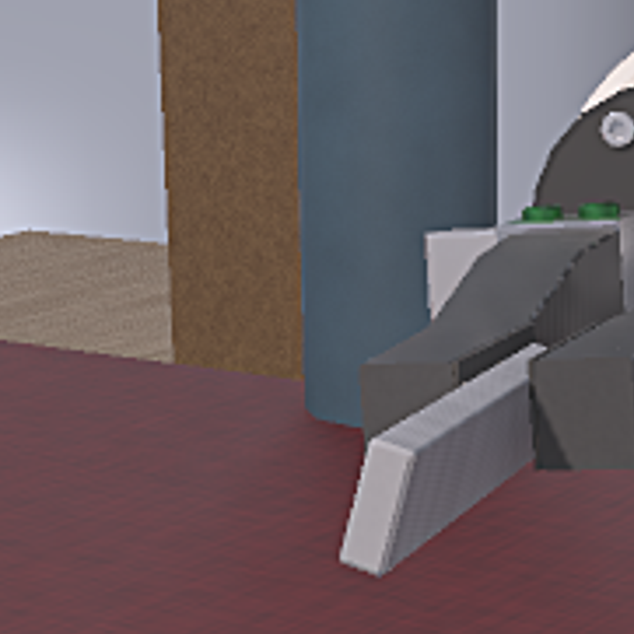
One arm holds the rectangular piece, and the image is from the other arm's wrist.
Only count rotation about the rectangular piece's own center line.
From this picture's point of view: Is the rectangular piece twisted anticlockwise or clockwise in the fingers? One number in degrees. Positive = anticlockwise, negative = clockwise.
-19

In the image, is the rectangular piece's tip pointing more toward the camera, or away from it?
toward
